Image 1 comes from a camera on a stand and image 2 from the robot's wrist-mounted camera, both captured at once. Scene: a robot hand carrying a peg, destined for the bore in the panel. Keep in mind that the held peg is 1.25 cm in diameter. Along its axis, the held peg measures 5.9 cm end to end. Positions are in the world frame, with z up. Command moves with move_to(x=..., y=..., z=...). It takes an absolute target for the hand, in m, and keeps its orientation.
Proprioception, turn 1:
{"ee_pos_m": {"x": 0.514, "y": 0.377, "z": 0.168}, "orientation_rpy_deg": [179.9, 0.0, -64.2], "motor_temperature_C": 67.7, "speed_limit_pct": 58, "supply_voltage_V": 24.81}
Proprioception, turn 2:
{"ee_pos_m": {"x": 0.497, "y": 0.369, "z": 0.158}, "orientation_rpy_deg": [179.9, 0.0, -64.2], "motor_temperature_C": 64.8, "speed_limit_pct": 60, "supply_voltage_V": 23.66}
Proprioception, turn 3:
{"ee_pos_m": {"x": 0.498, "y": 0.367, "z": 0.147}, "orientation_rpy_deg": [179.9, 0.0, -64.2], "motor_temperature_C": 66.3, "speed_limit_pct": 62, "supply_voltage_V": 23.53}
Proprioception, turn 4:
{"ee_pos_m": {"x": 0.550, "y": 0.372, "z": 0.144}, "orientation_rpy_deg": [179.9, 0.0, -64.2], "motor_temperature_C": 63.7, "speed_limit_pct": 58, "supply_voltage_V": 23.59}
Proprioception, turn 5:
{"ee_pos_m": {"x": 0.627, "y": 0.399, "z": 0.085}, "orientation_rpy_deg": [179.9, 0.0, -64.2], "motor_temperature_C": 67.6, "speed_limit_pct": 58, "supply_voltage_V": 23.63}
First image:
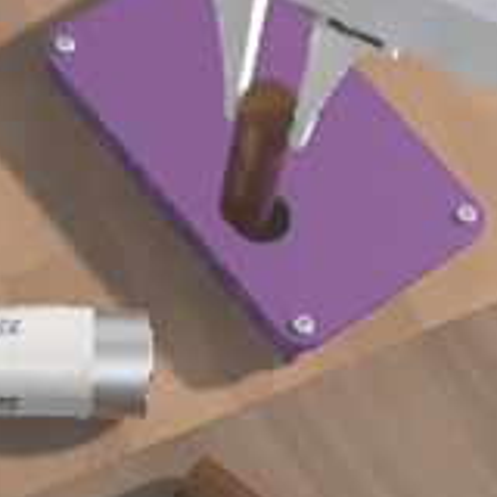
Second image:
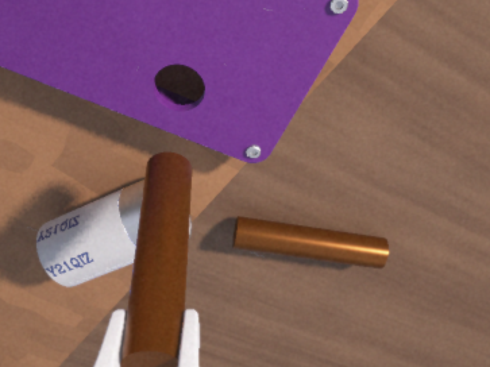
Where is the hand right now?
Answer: {"x": 0.627, "y": 0.399, "z": 0.085}
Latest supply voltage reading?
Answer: 23.63 V
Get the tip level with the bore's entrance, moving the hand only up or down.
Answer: move_to(x=0.627, y=0.399, z=0.062)
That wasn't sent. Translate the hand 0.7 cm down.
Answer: move_to(x=0.627, y=0.399, z=0.078)
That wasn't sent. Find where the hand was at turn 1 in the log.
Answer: {"x": 0.514, "y": 0.377, "z": 0.168}
